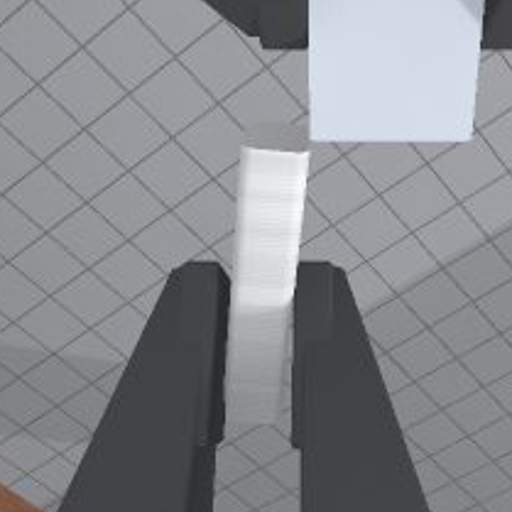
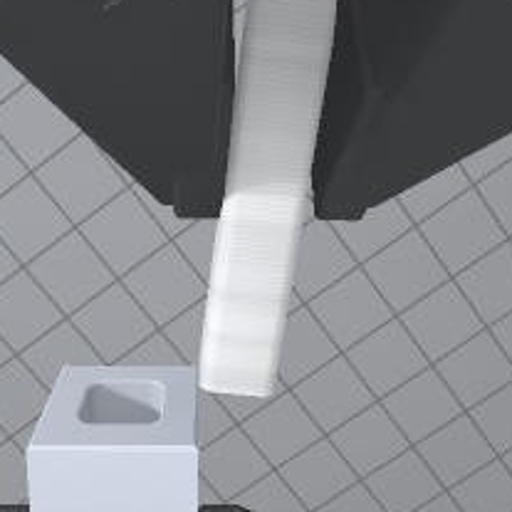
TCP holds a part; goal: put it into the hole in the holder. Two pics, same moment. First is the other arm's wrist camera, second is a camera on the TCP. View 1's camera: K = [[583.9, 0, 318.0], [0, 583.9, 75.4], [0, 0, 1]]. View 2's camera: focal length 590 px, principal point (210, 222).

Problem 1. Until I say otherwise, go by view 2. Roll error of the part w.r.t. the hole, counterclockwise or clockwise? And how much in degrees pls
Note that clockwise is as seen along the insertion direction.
0 degrees
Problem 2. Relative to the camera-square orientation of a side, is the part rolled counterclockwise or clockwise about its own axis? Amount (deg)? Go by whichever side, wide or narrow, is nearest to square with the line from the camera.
counterclockwise, 8 degrees
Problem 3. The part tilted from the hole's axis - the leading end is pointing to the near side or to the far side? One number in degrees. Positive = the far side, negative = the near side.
1
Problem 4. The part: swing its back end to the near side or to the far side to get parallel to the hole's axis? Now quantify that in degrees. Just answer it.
far side, 1 degree
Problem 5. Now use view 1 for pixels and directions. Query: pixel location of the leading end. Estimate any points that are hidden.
(277, 135)
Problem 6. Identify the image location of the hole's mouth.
(382, 111)
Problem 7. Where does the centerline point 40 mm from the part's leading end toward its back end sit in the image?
(254, 383)
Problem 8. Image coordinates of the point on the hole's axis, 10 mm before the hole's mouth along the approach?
(379, 183)
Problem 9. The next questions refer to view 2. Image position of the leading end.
(234, 374)
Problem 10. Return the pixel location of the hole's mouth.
(122, 400)
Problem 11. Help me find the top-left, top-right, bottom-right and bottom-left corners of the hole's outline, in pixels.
(90, 380), (163, 380), (159, 423), (75, 423)
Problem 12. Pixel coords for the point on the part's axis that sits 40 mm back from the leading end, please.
(289, 11)
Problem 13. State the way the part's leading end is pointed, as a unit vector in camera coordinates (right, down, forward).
[-0.12, 0.96, 0.25]
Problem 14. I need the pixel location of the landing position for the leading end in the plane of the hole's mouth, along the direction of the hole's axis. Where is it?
(234, 400)
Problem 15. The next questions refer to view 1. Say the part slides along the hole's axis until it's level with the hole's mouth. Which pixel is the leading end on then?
(276, 111)
